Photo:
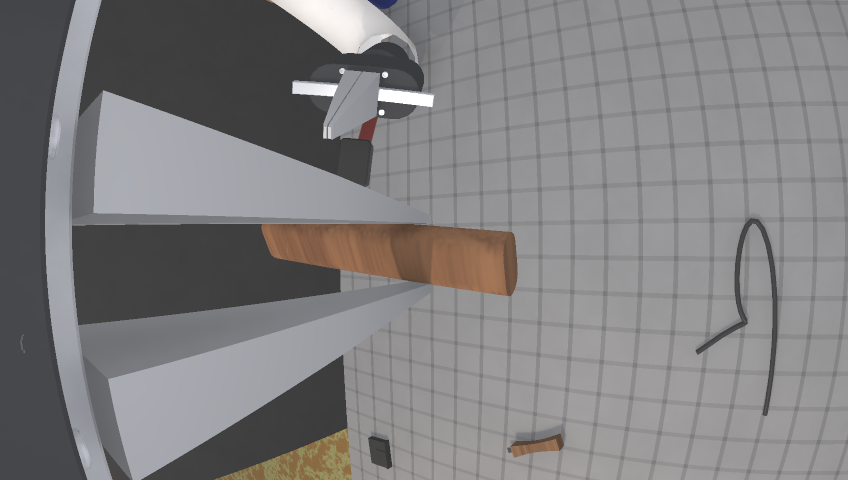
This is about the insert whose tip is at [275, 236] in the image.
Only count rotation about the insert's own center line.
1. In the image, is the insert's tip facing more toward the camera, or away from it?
Away
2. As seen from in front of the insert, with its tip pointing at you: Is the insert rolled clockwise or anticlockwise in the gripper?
Clockwise
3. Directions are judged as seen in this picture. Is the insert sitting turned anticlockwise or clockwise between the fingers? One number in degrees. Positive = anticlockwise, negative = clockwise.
28
